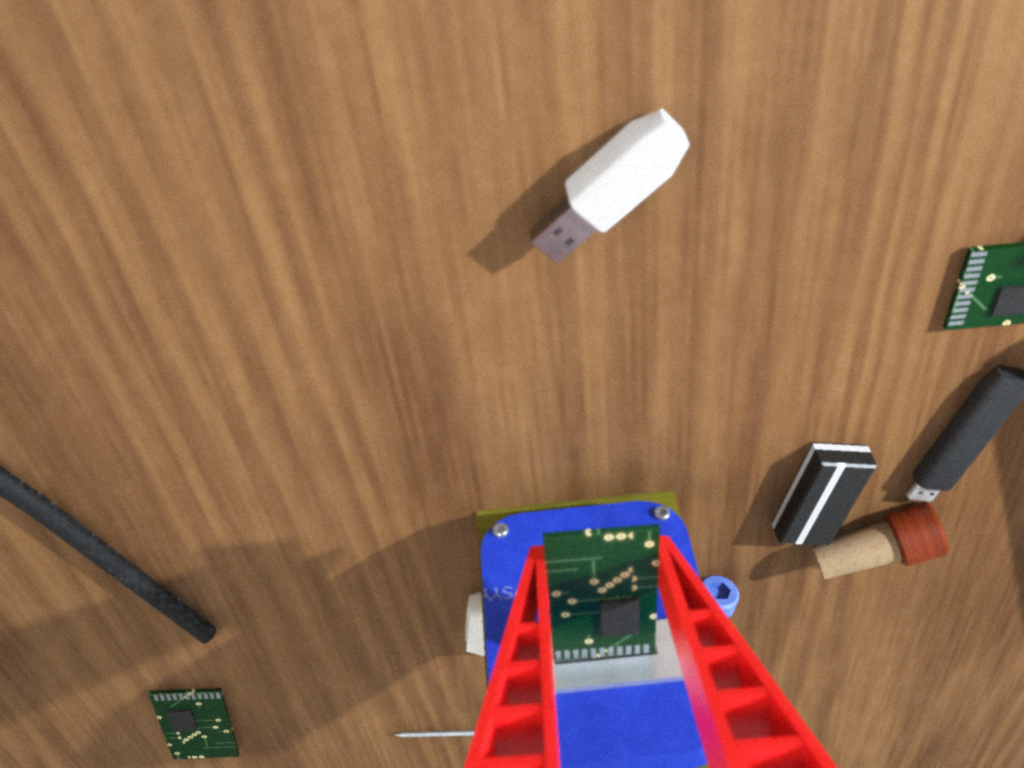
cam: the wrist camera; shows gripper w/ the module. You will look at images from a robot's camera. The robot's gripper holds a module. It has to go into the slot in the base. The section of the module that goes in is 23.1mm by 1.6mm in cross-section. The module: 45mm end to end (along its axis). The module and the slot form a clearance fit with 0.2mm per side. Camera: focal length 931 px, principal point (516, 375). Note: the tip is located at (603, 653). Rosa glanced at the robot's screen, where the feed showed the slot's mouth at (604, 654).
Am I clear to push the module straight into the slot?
No. Twist the module 2° counterclockwise, as seen from its back end. Then slide it straight in.
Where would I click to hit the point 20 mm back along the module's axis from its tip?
(602, 603)
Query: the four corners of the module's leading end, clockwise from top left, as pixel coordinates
(553, 654), (653, 647), (654, 653), (553, 660)
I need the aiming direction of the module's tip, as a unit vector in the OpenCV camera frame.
[0.08, 0.74, 0.67]
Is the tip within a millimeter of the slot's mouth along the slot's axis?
yes
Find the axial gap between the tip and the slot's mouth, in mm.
0.2
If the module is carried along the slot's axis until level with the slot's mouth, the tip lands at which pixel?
(603, 654)
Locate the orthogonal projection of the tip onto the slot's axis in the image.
(604, 653)
